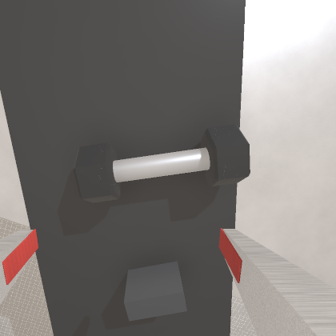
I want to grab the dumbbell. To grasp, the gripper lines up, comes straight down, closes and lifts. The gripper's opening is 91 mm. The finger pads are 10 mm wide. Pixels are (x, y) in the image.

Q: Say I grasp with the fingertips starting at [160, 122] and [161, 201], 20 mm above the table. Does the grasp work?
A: Yes.
